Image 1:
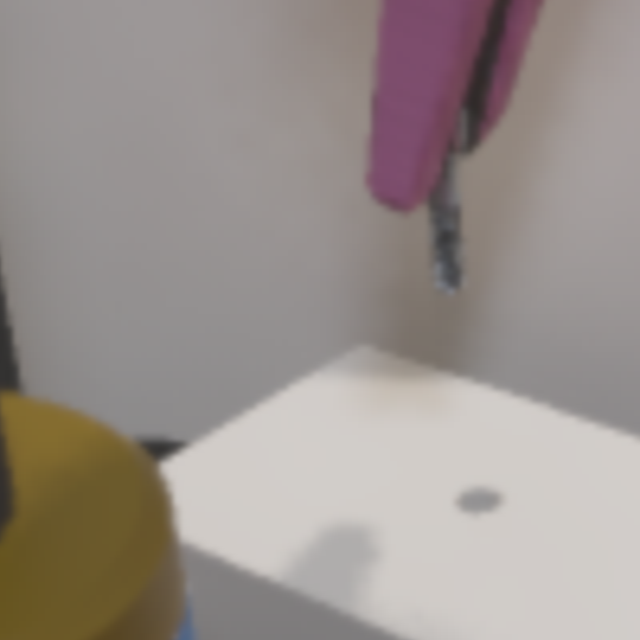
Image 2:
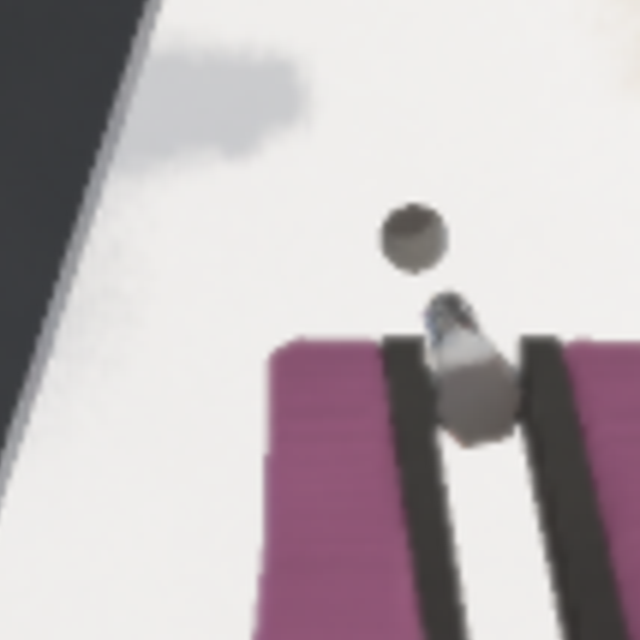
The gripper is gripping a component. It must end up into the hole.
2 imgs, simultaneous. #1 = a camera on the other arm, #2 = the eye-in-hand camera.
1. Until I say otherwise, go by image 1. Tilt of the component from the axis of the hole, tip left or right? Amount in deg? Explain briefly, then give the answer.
Tip at [449, 284]
10 mm back along its center line: [441, 181]
If it were straight, that would be at [441, 181]
The difference has a component of 0.0 px left
At about 11.47 px/mm, that's 0.0 / 11.47 = 0.0 mm
Its tail end leans asin(0.0 / 10) = 0° that way
Final answer: 0 degrees
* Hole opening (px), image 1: [478, 500]
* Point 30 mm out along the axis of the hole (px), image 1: [455, 208]
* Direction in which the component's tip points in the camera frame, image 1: [0.06, 0.90, 0.43]
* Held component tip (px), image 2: [448, 315]
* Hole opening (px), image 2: [414, 238]
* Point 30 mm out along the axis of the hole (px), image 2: [459, 375]
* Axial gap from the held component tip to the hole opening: 22.4 mm
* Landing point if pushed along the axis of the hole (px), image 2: [415, 220]
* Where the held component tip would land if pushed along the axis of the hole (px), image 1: [467, 498]
